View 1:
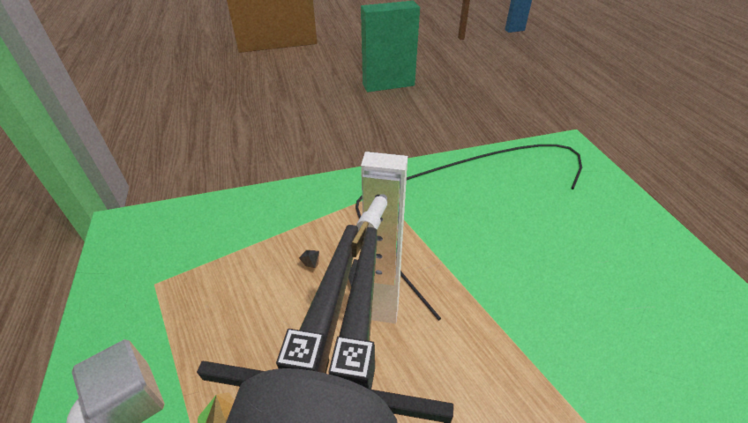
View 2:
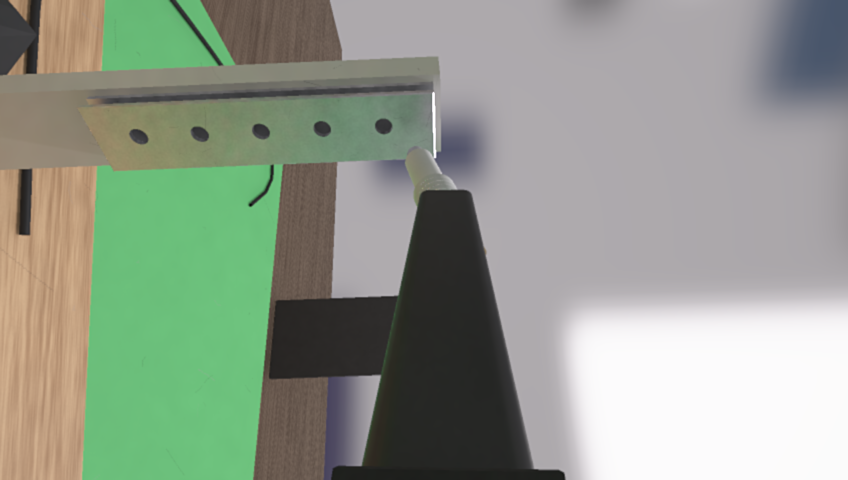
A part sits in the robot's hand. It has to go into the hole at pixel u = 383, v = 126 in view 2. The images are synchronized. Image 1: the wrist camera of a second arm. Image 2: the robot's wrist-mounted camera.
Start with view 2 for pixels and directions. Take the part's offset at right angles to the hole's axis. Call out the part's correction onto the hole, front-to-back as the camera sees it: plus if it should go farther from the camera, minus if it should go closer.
-3.4 mm
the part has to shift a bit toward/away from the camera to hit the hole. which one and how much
toward, 3.4 mm
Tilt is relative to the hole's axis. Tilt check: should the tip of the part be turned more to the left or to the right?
right
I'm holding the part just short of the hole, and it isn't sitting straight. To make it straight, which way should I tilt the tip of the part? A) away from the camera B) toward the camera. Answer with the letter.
B
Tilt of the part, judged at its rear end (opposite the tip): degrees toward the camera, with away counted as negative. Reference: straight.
8°
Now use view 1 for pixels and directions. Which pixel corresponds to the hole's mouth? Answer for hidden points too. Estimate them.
(379, 197)
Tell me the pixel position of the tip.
(383, 197)
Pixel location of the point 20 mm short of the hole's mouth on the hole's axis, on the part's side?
(374, 217)
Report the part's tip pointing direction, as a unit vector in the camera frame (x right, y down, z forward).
[0.28, -0.50, 0.82]
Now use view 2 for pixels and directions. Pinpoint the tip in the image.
(415, 153)
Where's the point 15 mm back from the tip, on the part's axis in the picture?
(424, 173)
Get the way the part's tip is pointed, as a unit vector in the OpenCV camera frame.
[-0.21, -0.56, 0.80]
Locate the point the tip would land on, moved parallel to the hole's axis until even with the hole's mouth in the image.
(414, 136)
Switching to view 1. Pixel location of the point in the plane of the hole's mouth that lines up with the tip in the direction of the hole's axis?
(385, 186)
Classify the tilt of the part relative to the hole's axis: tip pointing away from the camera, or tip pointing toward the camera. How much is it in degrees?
away, 10 deg
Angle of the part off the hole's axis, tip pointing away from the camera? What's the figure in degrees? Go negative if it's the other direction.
10
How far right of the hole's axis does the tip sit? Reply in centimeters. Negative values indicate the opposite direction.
0.27
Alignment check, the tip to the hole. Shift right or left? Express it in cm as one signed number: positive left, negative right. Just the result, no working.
0.27
